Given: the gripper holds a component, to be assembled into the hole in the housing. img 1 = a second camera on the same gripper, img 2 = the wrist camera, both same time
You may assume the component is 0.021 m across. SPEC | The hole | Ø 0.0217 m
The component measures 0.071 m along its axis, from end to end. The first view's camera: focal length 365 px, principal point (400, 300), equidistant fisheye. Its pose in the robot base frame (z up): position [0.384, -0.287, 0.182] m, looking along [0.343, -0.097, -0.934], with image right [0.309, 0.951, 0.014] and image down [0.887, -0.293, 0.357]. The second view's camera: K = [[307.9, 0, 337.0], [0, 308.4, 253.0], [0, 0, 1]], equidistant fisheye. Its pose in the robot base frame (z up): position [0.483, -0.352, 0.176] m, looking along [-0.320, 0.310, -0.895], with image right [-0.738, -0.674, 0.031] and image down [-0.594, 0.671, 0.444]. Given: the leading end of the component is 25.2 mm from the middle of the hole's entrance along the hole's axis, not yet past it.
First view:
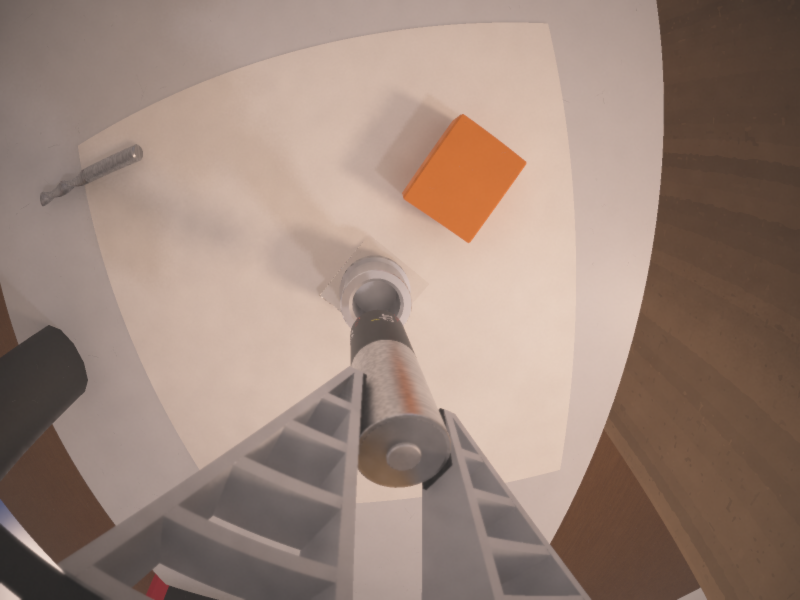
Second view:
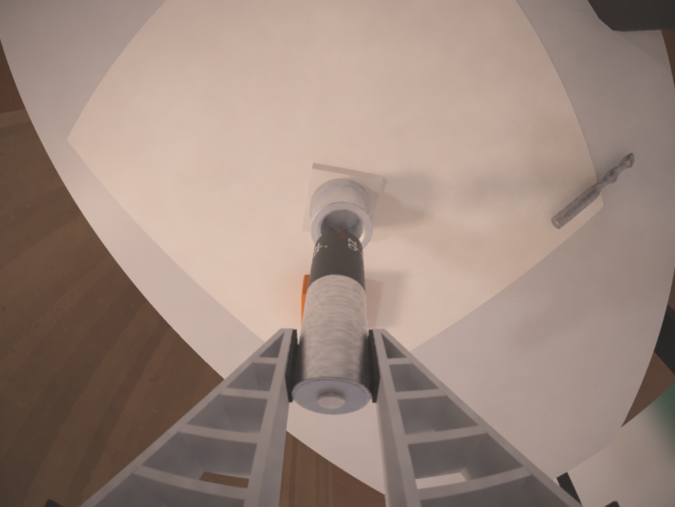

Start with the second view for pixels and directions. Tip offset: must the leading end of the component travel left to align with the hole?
No

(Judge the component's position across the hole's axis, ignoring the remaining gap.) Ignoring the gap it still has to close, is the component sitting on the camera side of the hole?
Yes

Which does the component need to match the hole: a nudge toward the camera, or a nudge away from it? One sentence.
It needs a nudge away from the camera.

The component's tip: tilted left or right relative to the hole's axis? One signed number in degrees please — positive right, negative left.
2.2

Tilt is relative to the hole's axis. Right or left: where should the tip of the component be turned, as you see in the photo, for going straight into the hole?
left

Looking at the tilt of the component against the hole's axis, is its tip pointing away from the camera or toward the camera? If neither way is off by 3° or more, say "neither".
neither

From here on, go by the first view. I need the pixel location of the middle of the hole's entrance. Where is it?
(376, 305)

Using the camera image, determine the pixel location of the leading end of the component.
(377, 335)

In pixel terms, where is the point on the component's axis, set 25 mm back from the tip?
(383, 363)

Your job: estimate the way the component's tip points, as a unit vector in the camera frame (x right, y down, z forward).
[-0.13, -0.27, 0.95]

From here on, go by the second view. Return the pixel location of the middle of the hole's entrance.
(341, 231)

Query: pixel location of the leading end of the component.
(338, 250)

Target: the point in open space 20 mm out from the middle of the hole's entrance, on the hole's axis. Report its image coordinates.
(342, 252)

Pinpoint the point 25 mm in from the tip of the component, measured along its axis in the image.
(336, 288)

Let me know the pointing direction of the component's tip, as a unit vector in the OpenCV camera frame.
[0.03, -0.56, 0.83]

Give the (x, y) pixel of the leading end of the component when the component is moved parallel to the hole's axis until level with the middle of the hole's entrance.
(337, 223)

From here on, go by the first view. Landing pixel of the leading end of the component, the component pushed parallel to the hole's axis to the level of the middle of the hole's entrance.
(375, 315)

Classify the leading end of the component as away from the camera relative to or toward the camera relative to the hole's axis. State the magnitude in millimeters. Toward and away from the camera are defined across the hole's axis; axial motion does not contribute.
Away, 4.5 mm
